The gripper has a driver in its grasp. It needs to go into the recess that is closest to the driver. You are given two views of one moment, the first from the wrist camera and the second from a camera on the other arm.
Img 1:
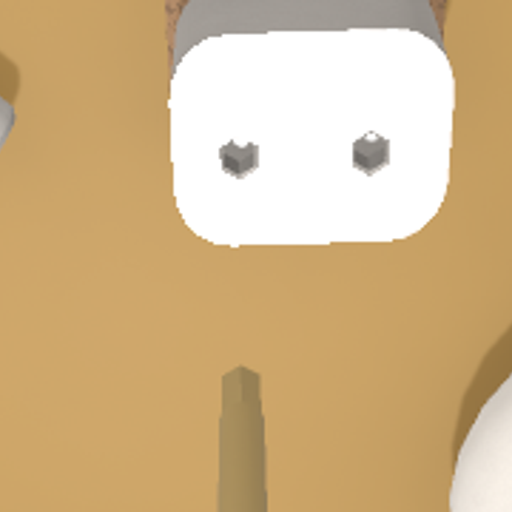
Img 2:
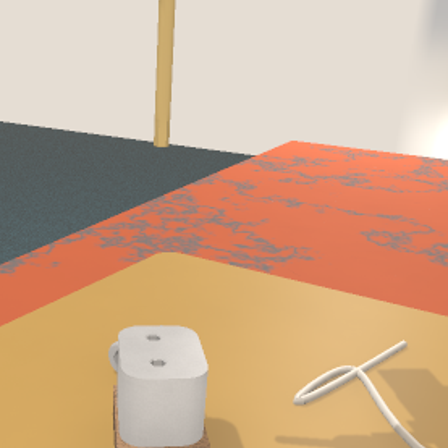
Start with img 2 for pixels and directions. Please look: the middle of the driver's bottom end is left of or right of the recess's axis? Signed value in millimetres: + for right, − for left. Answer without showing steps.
0.0

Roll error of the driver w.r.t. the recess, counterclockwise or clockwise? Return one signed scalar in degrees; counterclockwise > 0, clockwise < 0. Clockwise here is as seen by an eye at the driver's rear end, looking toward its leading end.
0

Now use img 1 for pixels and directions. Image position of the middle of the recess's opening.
[239, 158]

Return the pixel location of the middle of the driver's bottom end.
[241, 384]

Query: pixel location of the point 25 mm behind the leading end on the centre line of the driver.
[242, 485]

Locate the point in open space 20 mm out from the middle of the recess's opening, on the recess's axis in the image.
[239, 205]

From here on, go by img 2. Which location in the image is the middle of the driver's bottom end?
[161, 146]

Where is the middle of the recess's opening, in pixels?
[153, 337]

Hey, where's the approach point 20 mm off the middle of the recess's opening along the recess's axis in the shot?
[155, 292]

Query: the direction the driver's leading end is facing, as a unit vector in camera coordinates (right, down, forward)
[-0.06, 0.93, 0.36]

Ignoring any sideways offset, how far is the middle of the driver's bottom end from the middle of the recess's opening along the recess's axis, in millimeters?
79.0 mm

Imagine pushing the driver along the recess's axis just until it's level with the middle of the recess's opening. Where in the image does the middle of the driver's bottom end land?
[153, 337]

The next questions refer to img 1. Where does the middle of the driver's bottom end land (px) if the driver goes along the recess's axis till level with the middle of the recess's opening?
[239, 158]
